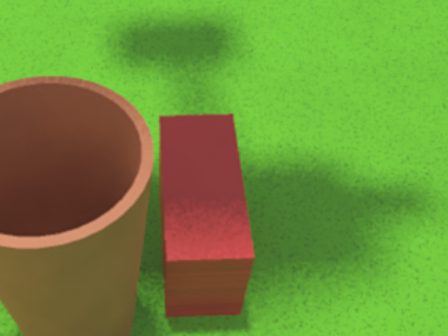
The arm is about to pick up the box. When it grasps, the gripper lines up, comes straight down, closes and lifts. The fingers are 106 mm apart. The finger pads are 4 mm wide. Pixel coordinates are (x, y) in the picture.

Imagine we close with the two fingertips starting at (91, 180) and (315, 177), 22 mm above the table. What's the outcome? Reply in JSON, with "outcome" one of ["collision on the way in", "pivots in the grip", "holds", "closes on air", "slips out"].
{"outcome": "holds"}
